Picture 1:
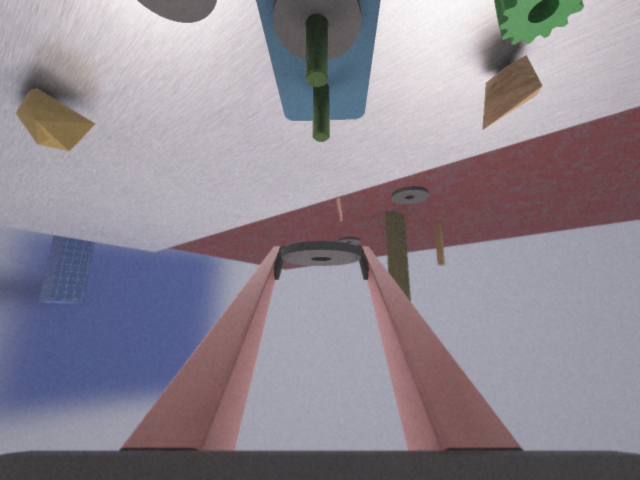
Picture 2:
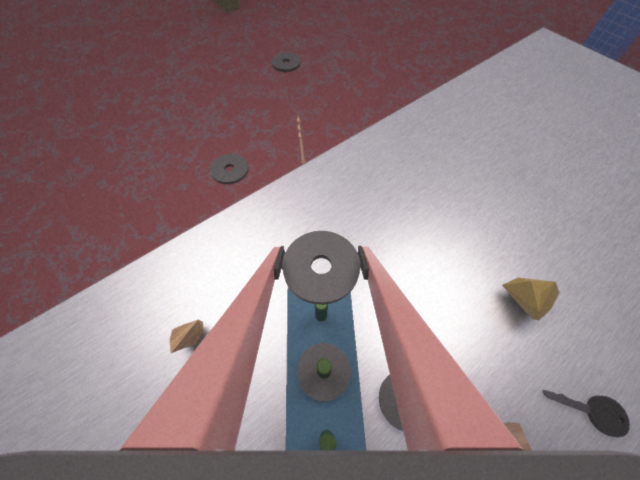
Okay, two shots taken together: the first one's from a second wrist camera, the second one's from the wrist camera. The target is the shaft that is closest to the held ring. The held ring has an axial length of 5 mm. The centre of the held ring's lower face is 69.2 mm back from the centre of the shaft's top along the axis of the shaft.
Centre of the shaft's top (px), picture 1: [321, 137]
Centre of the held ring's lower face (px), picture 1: [321, 250]
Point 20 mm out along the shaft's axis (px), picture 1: [321, 168]
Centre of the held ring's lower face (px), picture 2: [321, 267]
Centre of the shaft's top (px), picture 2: [321, 303]
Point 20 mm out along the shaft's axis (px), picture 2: [321, 294]
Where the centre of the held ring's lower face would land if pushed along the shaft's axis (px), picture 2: [321, 305]
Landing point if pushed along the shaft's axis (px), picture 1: [321, 136]

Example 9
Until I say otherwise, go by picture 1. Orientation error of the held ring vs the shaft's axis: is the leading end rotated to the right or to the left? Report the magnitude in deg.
0°

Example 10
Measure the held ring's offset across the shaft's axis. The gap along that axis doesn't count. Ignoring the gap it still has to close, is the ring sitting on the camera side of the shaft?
Yes

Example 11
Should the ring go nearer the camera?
No

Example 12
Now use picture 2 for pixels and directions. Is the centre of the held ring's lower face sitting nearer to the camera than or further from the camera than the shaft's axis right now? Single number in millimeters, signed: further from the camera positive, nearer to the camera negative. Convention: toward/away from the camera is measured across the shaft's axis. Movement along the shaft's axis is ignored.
-1.7

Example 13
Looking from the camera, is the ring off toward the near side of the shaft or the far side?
Near side
